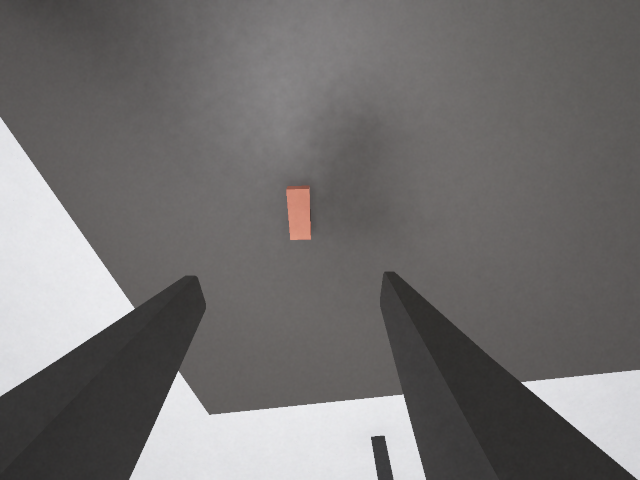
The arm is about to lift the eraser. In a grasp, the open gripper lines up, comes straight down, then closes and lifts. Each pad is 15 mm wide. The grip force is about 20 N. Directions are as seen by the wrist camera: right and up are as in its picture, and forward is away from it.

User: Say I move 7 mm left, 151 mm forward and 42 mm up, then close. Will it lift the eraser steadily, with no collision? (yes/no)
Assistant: yes

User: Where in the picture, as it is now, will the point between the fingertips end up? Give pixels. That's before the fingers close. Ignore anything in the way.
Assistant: (302, 214)

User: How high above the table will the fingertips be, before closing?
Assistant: 5 mm

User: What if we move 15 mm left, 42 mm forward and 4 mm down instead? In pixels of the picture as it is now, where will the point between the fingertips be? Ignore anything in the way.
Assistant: (271, 281)

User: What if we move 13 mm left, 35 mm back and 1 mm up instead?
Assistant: (208, 317)

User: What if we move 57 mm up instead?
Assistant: (291, 128)

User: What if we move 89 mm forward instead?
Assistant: (306, 264)
